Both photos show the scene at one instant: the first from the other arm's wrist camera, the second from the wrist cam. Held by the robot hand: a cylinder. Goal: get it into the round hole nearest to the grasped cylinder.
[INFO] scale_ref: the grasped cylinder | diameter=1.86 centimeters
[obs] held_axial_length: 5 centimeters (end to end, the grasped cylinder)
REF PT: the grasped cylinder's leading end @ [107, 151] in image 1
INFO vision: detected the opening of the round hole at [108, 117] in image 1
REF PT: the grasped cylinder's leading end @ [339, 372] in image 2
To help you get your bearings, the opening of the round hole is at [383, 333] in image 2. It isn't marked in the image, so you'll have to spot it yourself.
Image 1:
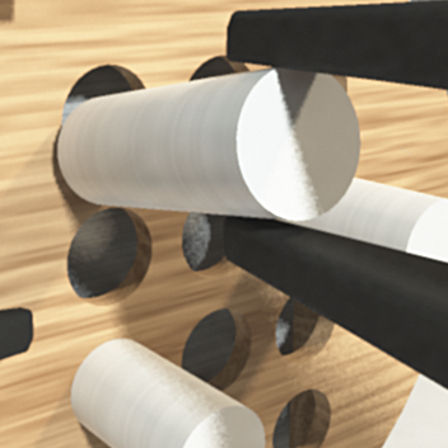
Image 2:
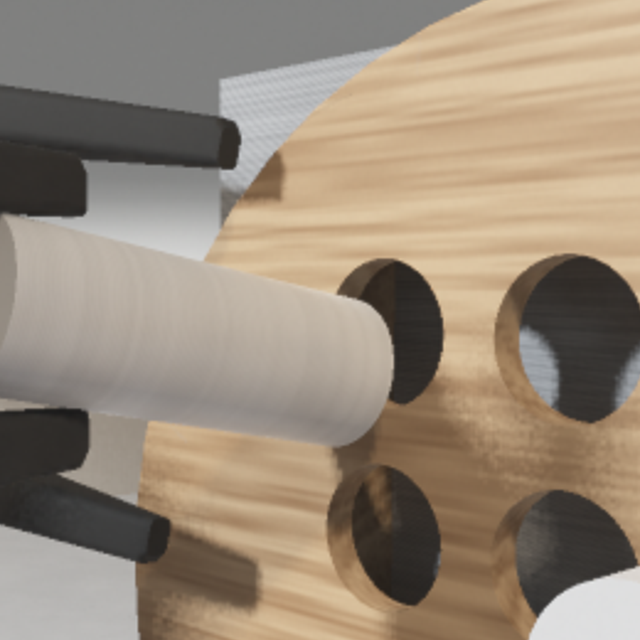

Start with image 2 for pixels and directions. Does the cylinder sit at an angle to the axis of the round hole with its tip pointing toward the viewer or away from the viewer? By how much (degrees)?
4° toward
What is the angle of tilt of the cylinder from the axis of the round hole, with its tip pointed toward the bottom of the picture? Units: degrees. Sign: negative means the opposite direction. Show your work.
Tip at [339, 372]
30 mm back along its center line: [140, 333]
If it were straight, that would be at [151, 385]
The difference has a component of 53.0 px toward the top of the picture
At about 9.17 px/mm, that's 53.0 / 9.17 = 5.8 mm
Its tail end leans asin(5.8 / 30) = 11° that way, so its tip points toward the bottom of the picture
=> 11
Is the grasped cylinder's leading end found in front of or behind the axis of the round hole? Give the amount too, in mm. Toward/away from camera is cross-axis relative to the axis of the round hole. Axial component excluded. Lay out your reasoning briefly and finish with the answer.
Image 2: tip at [339, 372], round hole at [383, 333]
Image 1: tip at [107, 151], round hole at [108, 117]
Let g be the gap along the axis, d the offset away from image 2's camera, and s the offset downward in image 2
s ≈ 4.6 mm
In image 2 it looks 5.6 mm out along the axis: 0.65 g + 0.76 d - 0.02 s = 5.6
In image 1 it looks 1.1 mm out along the axis: 0.56 g - 0.77 d + 0.3 s = 1.1
Solving: g = 4.5 mm, d = 3.6 mm
=> 3.6 mm behind
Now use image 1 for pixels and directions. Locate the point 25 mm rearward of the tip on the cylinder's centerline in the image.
[185, 147]
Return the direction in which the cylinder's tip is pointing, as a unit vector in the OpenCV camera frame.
[-0.46, -0.02, 0.89]
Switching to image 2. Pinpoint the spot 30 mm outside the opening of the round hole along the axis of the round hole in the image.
[201, 340]
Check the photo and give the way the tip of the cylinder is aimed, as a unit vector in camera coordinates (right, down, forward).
[0.80, 0.15, 0.59]
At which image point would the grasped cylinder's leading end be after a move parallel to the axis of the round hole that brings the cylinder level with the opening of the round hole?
[363, 371]
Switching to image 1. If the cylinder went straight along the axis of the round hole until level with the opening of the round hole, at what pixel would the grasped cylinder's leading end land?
[93, 147]
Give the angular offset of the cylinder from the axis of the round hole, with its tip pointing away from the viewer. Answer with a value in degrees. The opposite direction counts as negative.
8
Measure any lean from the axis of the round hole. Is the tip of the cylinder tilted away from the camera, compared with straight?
Yes
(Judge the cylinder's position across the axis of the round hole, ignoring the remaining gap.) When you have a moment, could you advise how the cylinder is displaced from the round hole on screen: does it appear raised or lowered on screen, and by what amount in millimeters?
Lowered, 5.6 mm
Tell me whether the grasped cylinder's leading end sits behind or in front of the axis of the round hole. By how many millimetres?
1.5 mm in front
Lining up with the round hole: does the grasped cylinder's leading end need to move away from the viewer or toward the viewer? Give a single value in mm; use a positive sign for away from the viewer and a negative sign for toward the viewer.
1.5
